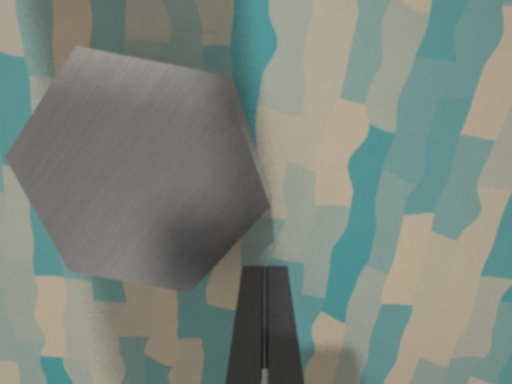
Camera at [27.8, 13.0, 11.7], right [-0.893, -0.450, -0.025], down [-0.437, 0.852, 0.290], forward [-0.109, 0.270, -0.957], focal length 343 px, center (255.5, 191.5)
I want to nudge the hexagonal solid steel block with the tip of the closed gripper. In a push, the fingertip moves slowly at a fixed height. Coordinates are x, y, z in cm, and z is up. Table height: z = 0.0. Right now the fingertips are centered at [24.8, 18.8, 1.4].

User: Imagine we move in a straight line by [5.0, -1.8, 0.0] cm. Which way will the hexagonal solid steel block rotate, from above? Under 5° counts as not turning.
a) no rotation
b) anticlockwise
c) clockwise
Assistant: a

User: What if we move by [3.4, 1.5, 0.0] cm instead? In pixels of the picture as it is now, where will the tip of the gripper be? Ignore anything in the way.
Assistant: [157, 280]

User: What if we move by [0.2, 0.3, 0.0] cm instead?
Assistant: [256, 292]

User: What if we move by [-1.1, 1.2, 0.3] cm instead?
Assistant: [277, 333]
